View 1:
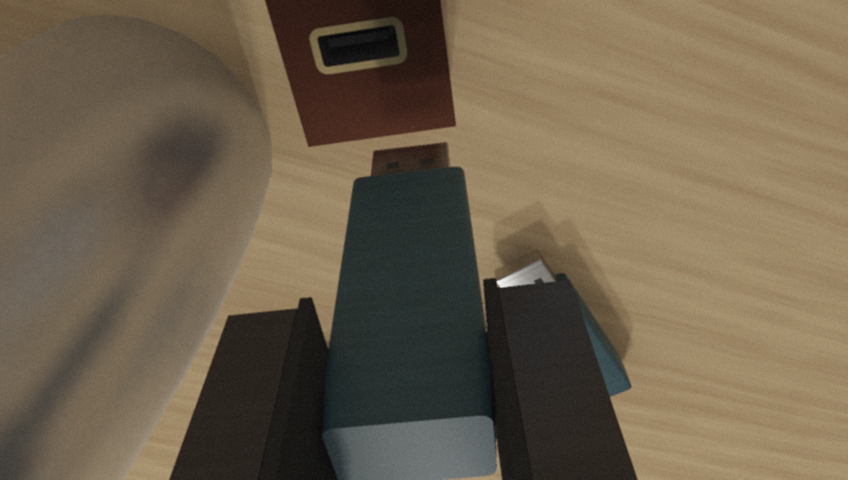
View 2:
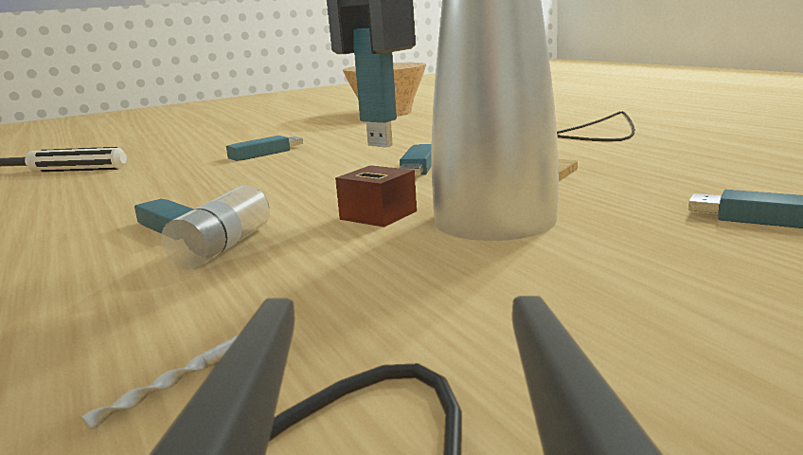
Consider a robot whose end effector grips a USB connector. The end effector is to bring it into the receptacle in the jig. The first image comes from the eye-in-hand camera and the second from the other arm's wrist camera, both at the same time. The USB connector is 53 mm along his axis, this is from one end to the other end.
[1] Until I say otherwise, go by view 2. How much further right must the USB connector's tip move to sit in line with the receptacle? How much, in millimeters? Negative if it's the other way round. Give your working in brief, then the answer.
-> Tip at (380, 145), receptacle at (371, 175)
Gap along the axis ≈ 10.2 mm
Pushed straight in, it lands at (381, 166)
Its miss has a component of 11.0 px right
Scale that way ≈ 2.14 px/mm
Offset = 11.0 / 2.14 = 5.1 mm
Answer: -5.1

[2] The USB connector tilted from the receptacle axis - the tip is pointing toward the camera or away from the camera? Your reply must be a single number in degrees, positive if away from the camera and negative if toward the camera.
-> 0

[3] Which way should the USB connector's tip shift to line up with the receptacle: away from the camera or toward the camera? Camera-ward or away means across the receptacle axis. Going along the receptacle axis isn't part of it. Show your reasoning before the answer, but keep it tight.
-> View 2: tip at (380, 145), receptacle at (371, 175)
View 1: tip at (412, 157), receptacle at (358, 46)
Let g be the gap along the axis, d the offset away from view 2's camera, and s the offset to the right in view 2
s ≈ 5.1 mm
In view 2 it looks 13.7 mm out along the axis: 0.97 g + 0.24 d = 13.7
In view 1 it looks 11.9 mm across the axis (right is positive): 0.89 d - 0.45 s = 11.9
Solving: g = 10.2 mm, d = 15.9 mm
Answer: Toward

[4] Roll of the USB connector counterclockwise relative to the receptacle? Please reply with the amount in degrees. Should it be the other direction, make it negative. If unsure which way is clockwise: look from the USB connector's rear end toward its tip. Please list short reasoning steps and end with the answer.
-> Across its tip, its midline runs from (370, 144) to (390, 146)
Matched to the receptacle, that would run from (370, 145) to (390, 146)
So it's rolled about 1° clockwise
Answer: -1
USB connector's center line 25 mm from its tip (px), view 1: (412, 255)
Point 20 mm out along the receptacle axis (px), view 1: (348, 97)
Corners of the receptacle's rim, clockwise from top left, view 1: (316, 36), (395, 24), (400, 56), (324, 67)
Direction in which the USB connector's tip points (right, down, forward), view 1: [-0.02, -0.60, 0.80]
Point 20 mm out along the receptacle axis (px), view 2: (367, 132)
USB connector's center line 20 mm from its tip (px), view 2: (377, 103)
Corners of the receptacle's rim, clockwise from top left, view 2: (357, 175), (364, 173), (385, 175), (379, 178)
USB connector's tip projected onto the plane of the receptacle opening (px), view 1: (412, 129)
